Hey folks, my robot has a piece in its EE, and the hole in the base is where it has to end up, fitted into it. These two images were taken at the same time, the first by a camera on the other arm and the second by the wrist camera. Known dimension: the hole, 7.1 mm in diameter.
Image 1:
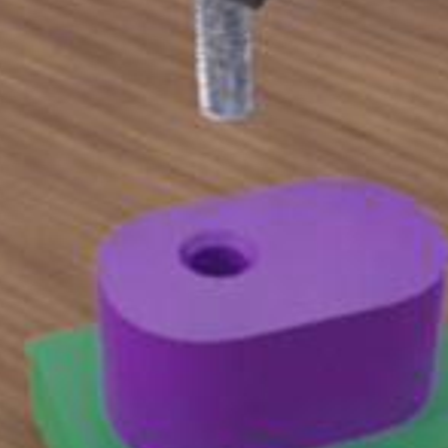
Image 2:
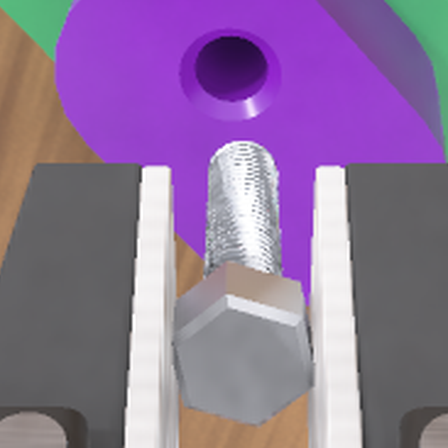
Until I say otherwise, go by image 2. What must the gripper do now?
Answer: Swing the piece's back end 3° left and 5° to the far side, pivoting on its tip. Shift the piece 2.2 mm left. Then push it straight in.
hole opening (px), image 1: x=218, y=253
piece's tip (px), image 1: x=226, y=109
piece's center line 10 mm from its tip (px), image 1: x=223, y=30
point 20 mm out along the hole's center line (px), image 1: x=220, y=112
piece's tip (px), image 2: x=242, y=170
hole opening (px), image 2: x=230, y=75
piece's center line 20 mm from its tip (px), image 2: x=242, y=282
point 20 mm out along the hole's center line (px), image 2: x=216, y=175
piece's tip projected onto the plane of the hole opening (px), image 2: x=253, y=75
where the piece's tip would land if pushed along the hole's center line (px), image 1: x=224, y=243

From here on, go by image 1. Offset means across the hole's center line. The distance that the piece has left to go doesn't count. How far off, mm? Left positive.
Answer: -0.7 mm
